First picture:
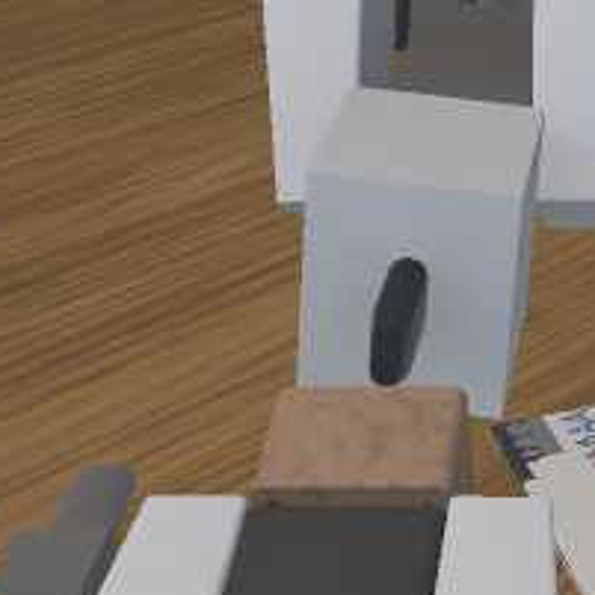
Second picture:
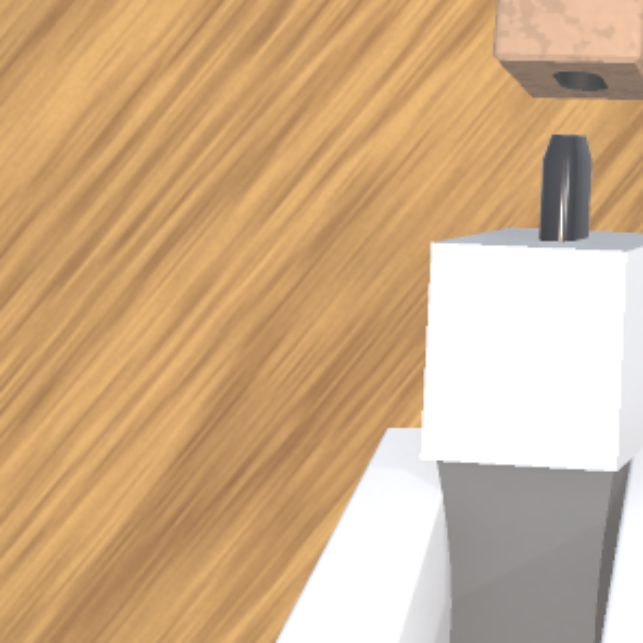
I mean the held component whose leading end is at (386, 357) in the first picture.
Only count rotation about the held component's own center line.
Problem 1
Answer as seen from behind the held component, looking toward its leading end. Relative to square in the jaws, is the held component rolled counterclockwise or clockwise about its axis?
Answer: counterclockwise
